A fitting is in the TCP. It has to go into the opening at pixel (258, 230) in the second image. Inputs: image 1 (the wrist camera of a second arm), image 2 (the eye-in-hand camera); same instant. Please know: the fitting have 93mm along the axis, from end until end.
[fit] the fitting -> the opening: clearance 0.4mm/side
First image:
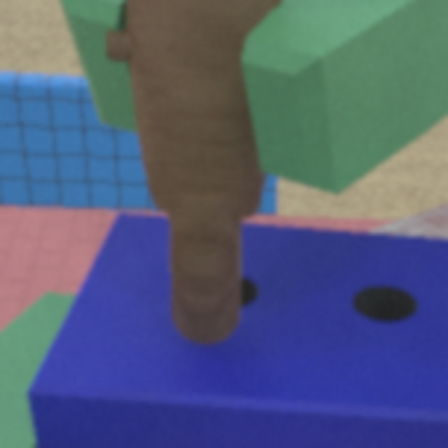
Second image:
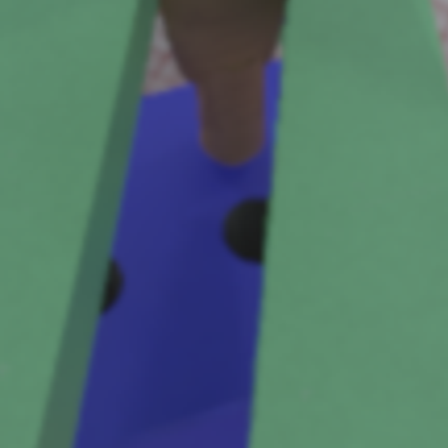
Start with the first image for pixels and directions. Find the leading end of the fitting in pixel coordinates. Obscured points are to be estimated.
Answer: [206, 327]

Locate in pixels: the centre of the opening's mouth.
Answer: [225, 291]

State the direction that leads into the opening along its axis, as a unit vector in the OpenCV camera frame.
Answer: [-0.09, 0.80, 0.60]

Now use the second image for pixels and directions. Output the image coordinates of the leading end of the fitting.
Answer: [233, 142]

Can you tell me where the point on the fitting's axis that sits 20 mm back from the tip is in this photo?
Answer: [226, 24]

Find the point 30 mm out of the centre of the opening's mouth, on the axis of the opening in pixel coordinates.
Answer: [278, 67]

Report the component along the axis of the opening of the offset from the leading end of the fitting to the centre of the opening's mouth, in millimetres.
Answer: 1.7 mm

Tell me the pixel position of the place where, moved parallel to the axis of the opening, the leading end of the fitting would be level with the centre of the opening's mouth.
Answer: [232, 150]

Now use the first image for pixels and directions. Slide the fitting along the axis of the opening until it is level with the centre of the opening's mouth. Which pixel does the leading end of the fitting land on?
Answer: [206, 340]

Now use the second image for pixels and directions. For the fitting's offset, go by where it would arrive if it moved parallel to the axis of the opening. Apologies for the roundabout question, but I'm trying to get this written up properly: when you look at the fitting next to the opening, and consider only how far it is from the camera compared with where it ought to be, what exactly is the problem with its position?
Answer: It's too far from the camera

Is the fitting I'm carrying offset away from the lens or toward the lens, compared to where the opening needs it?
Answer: It's offset away from the lens.

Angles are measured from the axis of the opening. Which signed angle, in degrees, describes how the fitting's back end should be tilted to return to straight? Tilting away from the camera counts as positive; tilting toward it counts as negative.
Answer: -2°

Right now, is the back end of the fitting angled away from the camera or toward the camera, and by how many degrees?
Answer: Away from the camera, 2 degrees

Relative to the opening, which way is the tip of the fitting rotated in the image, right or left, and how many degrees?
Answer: Right, 4 degrees

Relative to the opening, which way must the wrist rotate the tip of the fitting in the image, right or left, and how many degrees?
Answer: Left, 4 degrees

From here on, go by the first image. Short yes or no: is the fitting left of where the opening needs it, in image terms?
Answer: Yes
